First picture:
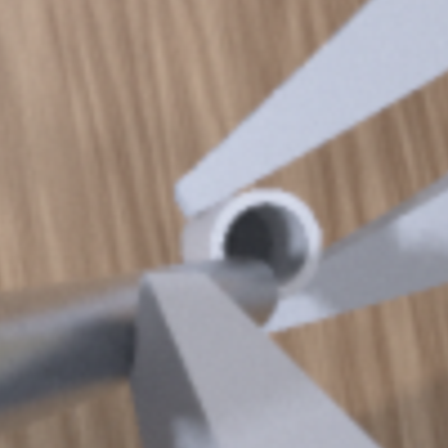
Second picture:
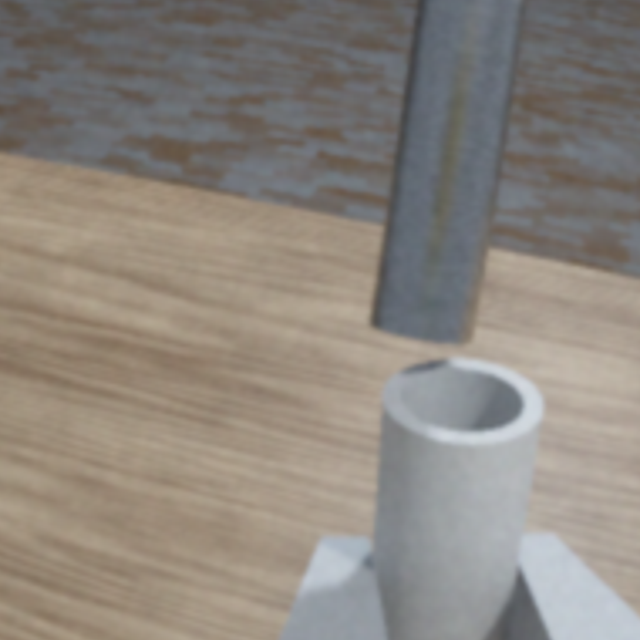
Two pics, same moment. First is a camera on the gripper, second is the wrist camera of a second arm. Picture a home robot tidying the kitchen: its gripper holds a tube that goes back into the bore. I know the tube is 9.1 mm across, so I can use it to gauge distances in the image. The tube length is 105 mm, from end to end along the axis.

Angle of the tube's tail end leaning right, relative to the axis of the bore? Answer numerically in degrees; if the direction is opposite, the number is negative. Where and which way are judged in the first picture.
-20
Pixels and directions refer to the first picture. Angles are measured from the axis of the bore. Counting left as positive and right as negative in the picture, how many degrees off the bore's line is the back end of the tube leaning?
20°
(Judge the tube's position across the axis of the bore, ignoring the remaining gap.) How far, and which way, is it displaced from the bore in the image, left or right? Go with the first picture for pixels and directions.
3.6 mm left
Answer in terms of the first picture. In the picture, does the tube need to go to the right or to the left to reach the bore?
It needs to go to the right.
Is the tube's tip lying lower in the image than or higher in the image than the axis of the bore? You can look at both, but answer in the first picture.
lower
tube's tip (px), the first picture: [239, 294]
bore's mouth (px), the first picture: [265, 246]
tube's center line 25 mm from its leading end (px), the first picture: [188, 309]
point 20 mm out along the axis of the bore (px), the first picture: [296, 248]
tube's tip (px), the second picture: [420, 332]
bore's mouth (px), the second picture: [463, 398]
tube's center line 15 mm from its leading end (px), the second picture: [449, 156]
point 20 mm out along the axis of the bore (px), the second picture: [483, 167]
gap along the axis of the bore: 3.2 mm
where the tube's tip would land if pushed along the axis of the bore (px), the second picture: [418, 365]
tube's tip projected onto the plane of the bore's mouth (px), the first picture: [236, 293]
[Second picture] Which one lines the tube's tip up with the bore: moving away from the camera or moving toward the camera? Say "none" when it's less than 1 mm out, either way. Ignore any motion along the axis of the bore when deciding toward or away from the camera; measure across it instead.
toward
